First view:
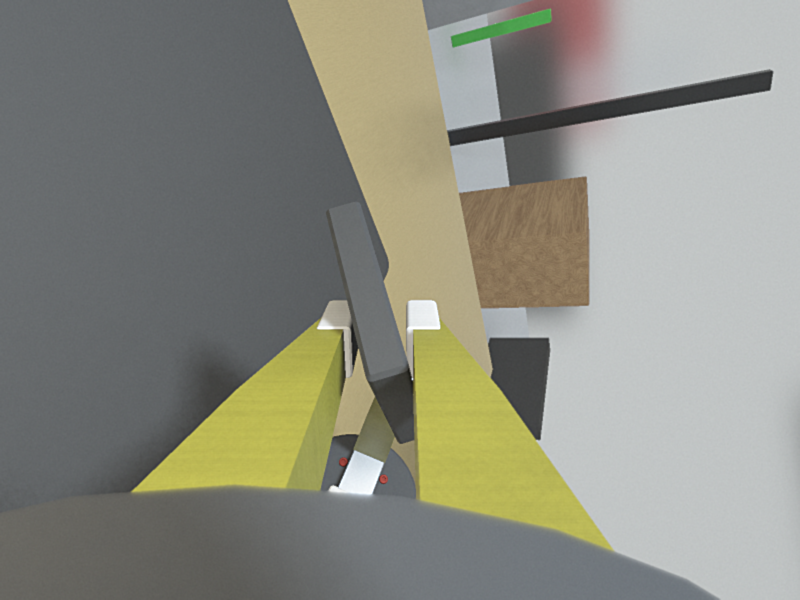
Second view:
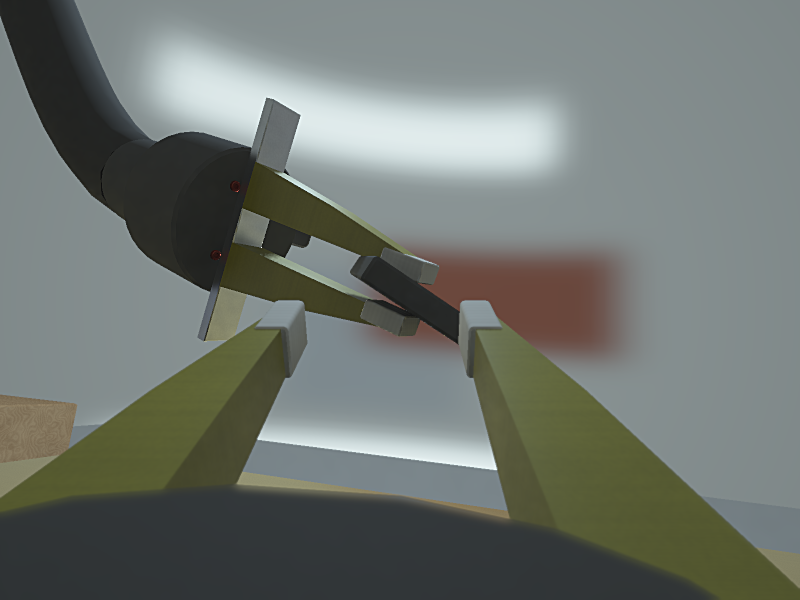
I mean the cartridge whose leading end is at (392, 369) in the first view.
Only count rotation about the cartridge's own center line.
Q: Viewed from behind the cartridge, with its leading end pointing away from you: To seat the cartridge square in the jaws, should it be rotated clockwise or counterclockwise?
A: clockwise

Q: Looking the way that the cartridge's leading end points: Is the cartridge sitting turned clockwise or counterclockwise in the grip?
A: counterclockwise

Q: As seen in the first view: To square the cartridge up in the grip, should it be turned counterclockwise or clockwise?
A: clockwise

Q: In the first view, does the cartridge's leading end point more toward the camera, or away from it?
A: away

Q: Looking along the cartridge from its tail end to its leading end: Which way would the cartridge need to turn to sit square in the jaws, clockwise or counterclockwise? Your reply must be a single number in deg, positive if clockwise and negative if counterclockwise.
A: 15
